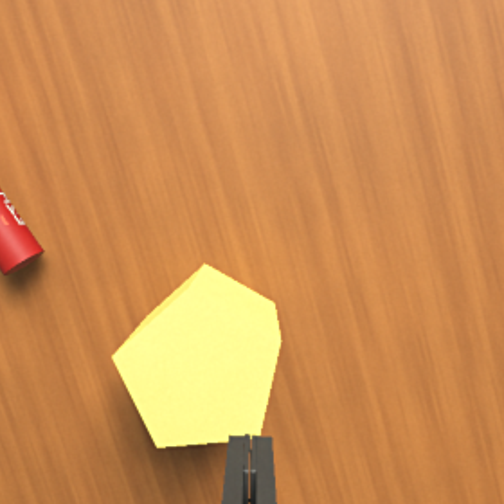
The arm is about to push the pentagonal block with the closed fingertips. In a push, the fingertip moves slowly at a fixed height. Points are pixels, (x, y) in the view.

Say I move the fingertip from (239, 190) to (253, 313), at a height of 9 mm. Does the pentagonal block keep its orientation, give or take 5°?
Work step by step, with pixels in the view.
In the view, it goes mostly down.
The center of mass is at (207, 349). Projected to the push's height, it's at (210, 337).
The push's line passes right of the center of mass.
Pushing down, right of the center of mass, turns it clockwise.
Answer: No.
